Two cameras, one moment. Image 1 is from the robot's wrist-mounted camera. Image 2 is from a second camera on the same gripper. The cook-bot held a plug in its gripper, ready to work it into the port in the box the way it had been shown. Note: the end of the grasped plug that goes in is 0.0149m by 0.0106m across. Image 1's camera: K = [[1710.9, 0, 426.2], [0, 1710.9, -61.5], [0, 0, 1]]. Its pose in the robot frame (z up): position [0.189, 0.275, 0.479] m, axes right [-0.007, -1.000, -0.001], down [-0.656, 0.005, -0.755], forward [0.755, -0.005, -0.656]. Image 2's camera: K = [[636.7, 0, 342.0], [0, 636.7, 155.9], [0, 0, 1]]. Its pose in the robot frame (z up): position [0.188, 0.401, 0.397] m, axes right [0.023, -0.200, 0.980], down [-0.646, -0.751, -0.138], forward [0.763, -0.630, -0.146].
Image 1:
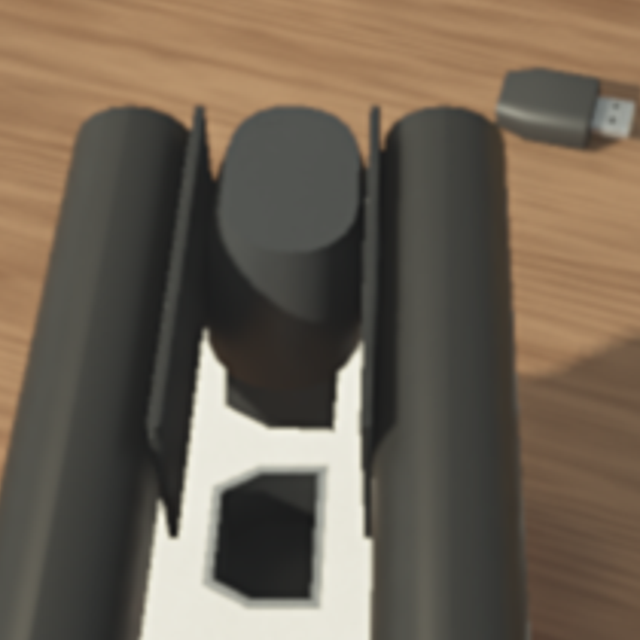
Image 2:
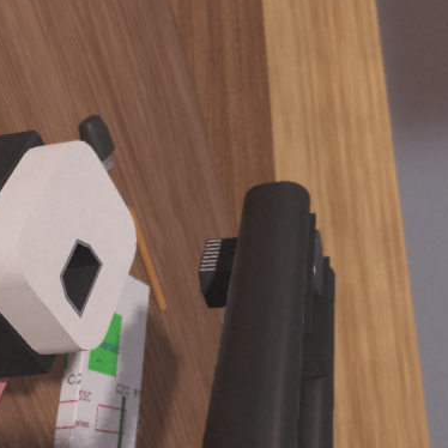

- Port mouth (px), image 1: [265, 534]
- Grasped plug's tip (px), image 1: [283, 364]
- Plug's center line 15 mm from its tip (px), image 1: [288, 267]
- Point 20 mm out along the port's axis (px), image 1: [253, 431]
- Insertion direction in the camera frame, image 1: [0.00, 0.75, 0.66]
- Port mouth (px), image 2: [80, 273]
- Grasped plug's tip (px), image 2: [207, 270]
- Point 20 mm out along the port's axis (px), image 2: [156, 264]
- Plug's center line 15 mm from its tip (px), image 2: [267, 265]
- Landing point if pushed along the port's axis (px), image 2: [87, 284]
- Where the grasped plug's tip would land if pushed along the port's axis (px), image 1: [299, 536]
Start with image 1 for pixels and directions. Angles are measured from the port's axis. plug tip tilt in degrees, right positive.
-4.6
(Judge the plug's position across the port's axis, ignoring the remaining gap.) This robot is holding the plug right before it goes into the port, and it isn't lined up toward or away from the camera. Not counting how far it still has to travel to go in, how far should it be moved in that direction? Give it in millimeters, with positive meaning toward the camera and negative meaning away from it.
-1 mm
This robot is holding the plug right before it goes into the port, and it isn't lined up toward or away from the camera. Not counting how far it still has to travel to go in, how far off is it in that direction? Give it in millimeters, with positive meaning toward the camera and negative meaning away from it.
+1 mm
